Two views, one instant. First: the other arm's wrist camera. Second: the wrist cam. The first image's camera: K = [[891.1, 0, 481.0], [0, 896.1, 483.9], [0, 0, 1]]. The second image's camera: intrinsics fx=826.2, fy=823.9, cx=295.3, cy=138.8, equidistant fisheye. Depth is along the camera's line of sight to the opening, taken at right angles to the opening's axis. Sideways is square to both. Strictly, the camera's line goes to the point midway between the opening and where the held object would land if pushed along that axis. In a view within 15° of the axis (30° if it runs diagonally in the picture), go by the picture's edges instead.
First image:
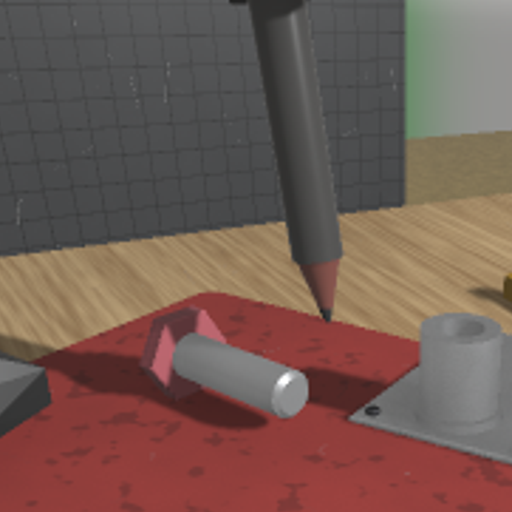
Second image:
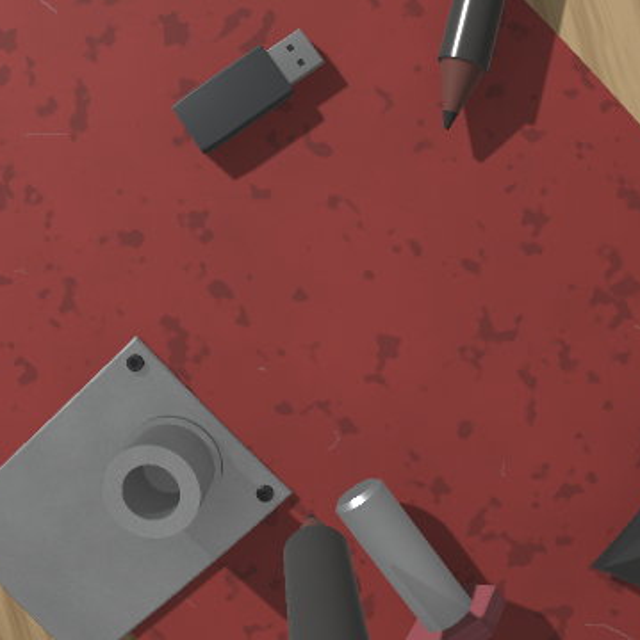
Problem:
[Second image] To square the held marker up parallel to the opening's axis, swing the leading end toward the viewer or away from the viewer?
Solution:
Away

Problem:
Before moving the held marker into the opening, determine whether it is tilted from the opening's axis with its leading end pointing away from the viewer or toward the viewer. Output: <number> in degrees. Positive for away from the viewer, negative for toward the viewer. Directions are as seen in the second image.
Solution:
-6
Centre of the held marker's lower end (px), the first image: [328, 322]
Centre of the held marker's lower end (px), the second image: [311, 516]
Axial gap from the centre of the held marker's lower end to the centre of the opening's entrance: 4 mm
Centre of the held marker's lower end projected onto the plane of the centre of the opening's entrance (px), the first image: [328, 335]
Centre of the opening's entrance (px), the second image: [150, 492]
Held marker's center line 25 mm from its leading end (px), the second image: [318, 565]
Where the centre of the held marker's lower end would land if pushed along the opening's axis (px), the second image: [311, 511]
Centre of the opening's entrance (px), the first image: [461, 327]
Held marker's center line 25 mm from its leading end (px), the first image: [314, 237]

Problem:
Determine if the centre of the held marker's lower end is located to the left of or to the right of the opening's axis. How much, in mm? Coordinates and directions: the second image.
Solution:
40 mm right

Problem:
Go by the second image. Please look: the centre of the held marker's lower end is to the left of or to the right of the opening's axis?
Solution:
Right
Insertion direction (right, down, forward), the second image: [0.04, 0.14, 0.99]
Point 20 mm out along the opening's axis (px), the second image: [133, 515]
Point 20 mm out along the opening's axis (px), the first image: [463, 264]

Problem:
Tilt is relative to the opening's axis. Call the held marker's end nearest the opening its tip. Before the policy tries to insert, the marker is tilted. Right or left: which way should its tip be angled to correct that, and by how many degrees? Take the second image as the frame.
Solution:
Right, 7 degrees

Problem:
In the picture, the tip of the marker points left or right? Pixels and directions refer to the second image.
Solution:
left
